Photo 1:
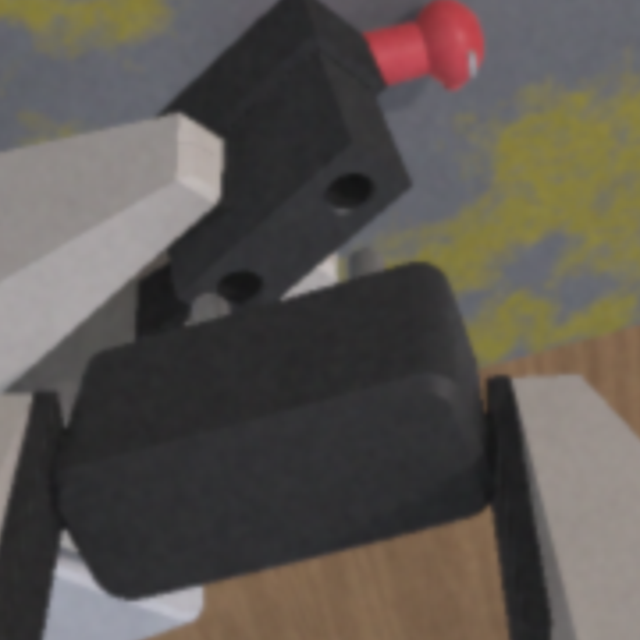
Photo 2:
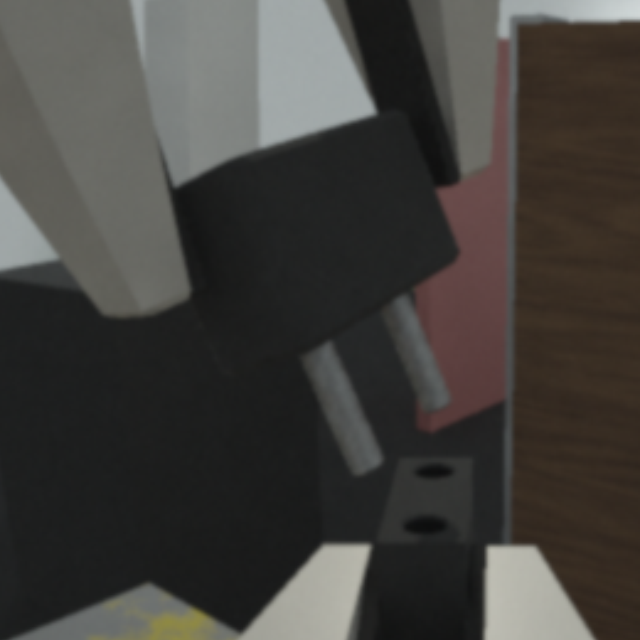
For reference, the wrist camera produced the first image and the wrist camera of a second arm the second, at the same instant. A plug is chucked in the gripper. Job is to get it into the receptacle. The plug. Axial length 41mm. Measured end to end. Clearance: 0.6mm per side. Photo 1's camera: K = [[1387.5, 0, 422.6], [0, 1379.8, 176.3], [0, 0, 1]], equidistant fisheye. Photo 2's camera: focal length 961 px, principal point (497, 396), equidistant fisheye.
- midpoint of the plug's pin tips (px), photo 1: (287, 285)
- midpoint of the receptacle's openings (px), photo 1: (293, 242)
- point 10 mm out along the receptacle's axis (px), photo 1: (311, 299)
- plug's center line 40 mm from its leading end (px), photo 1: (269, 496)
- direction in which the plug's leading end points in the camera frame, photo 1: [-0.04, -0.41, 0.91]
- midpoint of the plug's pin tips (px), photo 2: (406, 436)
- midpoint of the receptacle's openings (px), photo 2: (429, 495)
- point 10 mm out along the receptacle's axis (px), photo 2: (427, 426)
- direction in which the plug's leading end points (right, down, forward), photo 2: [0.36, 0.90, 0.25]
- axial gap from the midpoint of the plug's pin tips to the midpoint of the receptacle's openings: 8.8 mm
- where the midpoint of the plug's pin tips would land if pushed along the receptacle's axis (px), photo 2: (408, 497)
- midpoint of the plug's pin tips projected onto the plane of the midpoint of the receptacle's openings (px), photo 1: (272, 235)
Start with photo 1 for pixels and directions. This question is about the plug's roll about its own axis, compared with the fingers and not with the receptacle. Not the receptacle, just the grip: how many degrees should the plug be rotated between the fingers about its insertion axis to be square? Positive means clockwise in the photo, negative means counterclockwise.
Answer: 16°
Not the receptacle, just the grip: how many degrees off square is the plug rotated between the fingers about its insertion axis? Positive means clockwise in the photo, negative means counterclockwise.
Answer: -16°
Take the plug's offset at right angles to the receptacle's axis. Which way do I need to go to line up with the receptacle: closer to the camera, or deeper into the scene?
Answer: Deeper into the scene.
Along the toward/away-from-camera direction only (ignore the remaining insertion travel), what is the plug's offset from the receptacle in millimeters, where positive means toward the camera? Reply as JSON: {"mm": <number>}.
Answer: {"mm": 2.1}
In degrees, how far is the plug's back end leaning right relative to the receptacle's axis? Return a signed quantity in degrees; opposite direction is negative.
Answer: -10
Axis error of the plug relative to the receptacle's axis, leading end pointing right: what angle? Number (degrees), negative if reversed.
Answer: +10
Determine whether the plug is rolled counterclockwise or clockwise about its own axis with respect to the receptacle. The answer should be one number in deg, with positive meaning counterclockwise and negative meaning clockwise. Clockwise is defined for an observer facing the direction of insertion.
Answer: -26
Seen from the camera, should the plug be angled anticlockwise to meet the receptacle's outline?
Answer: Yes
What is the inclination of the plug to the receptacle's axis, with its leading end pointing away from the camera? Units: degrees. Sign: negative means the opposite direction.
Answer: +19
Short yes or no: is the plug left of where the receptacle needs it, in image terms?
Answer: Yes
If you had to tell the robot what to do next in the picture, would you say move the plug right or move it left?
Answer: I'd say move it right.
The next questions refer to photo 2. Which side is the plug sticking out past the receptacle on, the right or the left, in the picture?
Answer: left
